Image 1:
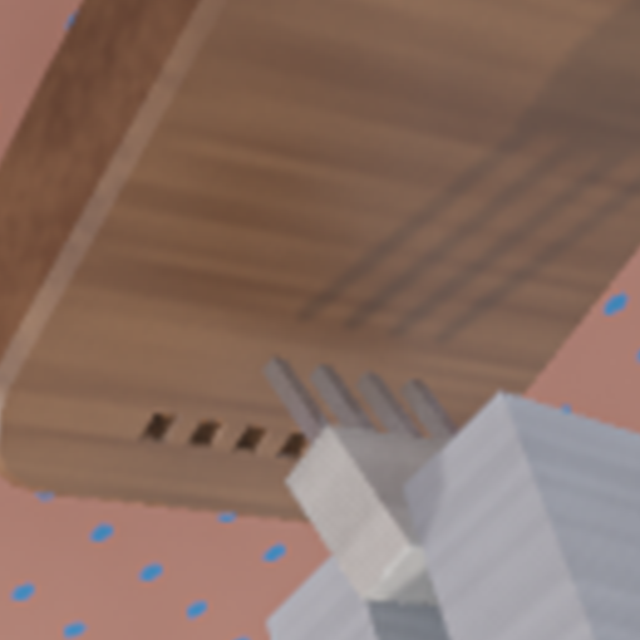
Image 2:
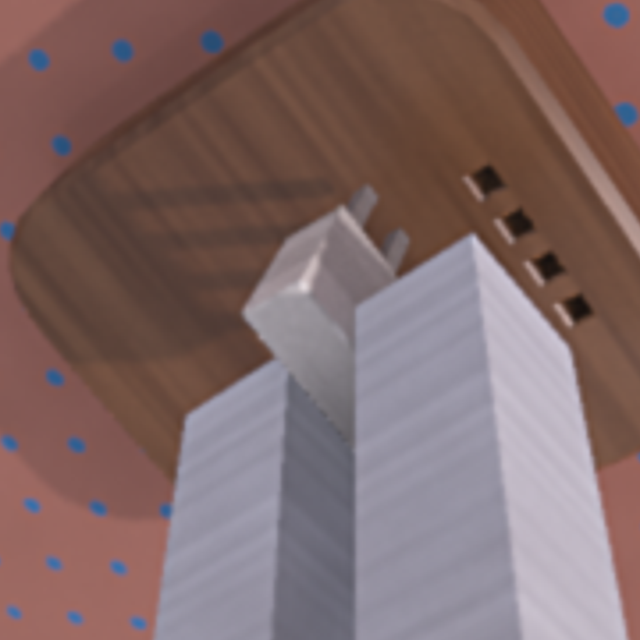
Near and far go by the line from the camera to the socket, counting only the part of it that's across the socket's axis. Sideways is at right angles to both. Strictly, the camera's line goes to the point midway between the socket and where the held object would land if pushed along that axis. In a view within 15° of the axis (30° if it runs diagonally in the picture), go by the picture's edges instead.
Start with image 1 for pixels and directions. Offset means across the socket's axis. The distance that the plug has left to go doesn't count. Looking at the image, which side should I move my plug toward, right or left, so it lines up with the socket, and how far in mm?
Left, 10.6 mm

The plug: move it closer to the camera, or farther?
Farther

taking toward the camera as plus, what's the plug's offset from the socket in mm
+0.8 mm
